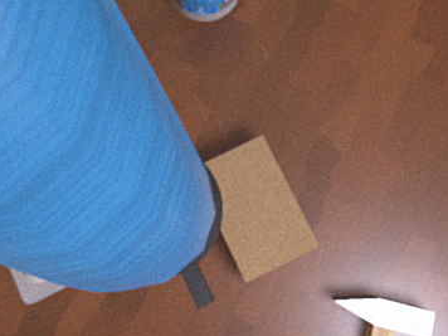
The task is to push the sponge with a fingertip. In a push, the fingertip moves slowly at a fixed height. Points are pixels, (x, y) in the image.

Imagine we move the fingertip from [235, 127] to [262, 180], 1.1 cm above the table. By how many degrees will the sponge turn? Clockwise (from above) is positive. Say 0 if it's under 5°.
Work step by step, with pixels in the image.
In the image, it goes mostly down.
The center of mass is at [253, 207].
The push's line passes right of the center of mass.
Pushing down, right of the center of mass, turns it clockwise.
Answer: 11
